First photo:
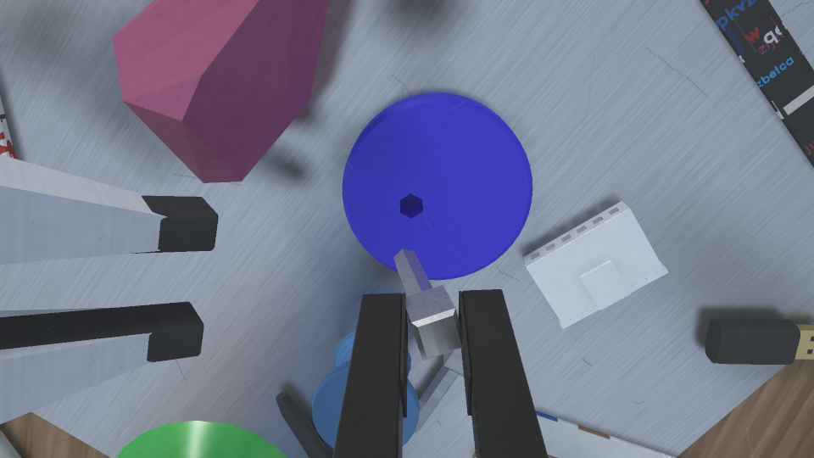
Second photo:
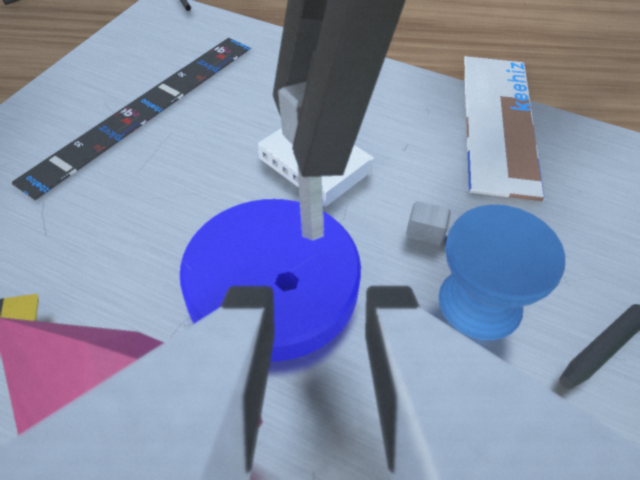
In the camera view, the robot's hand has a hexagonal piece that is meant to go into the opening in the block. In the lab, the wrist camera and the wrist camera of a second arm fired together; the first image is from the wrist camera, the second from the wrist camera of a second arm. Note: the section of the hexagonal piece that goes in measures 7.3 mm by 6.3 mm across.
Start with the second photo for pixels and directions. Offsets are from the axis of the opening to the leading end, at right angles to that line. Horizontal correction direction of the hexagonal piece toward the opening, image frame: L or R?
L

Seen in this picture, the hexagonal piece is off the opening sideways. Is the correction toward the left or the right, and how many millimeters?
Toward the left, 8 mm

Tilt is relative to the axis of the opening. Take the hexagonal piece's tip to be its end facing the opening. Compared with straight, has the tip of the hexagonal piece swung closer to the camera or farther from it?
closer

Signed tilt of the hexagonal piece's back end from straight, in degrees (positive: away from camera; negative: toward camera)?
+10°

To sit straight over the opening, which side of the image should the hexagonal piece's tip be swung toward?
Left

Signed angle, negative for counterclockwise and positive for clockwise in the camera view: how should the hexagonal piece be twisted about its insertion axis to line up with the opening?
12°

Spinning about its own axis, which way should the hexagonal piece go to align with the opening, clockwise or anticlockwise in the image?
It should go clockwise.

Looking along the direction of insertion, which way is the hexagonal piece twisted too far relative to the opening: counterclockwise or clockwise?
counterclockwise
